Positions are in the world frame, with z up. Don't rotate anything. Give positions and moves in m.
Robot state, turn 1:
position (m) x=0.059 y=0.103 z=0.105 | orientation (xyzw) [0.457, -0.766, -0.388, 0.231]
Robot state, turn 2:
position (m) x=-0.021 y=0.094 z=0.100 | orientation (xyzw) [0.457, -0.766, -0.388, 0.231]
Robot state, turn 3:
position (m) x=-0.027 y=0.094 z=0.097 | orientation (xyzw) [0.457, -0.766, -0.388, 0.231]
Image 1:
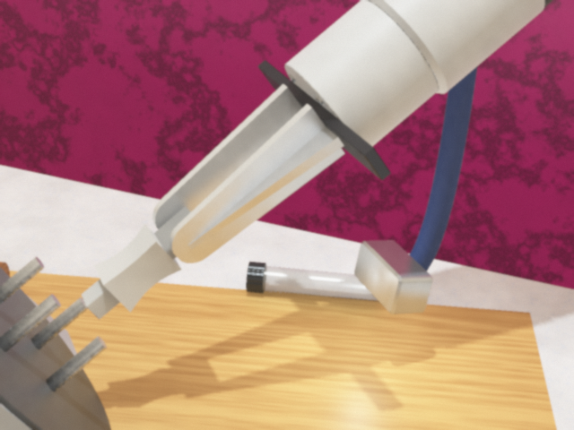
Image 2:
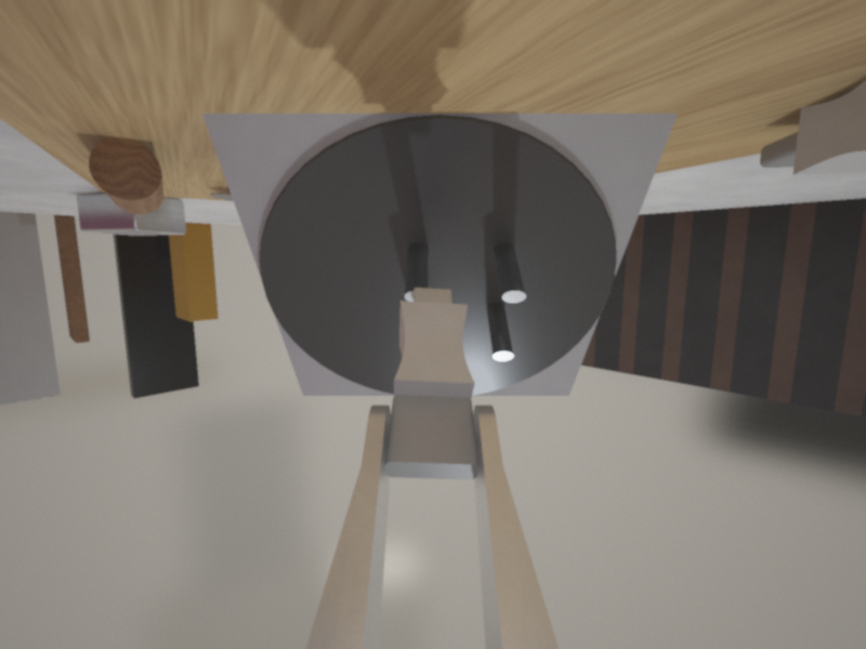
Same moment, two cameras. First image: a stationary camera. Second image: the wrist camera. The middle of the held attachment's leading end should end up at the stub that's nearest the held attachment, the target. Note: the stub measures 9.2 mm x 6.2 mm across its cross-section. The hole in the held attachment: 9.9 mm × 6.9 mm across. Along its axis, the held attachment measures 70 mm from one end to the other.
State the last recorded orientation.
[0.457, -0.766, -0.388, 0.231]
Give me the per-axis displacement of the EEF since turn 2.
x=-0.006 y=0.000 z=-0.003
